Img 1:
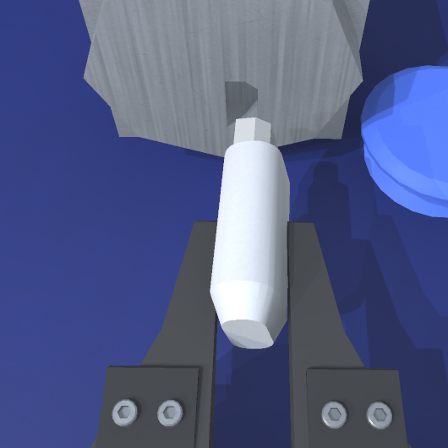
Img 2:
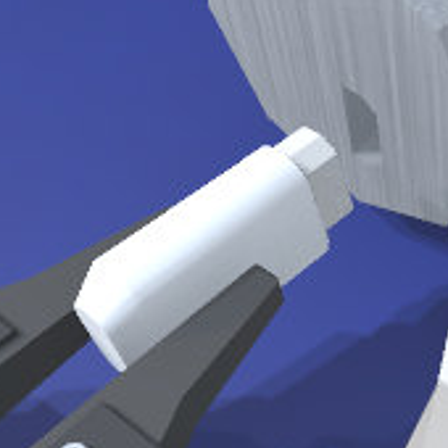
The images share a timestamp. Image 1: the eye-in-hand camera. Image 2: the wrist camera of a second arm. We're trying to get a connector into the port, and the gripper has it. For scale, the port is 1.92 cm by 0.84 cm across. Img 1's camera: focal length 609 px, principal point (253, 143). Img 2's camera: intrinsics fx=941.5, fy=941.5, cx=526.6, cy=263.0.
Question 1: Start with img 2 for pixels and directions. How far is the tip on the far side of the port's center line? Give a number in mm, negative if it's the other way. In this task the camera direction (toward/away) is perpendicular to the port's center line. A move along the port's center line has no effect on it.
-5
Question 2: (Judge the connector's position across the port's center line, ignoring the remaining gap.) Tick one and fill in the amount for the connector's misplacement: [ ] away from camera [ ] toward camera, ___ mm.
Toward camera, 5 mm
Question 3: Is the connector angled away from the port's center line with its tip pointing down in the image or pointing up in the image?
Down
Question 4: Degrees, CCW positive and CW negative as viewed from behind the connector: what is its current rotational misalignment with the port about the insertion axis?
12°
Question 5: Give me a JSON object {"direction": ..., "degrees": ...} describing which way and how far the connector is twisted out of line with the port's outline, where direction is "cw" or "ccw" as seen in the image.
{"direction": "ccw", "degrees": 12}
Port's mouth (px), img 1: (241, 105)
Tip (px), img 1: (260, 141)
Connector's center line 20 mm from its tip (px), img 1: (255, 209)
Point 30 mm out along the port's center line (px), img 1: (239, 203)
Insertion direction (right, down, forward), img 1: [0.01, -0.81, 0.58]
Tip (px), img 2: (331, 173)
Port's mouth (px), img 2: (363, 130)
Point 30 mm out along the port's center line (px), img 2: (251, 225)
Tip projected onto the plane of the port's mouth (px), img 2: (380, 131)
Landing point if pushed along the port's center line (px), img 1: (260, 99)
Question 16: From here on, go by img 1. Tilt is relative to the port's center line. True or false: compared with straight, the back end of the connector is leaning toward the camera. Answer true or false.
true
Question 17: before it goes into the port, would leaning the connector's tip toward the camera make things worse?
no
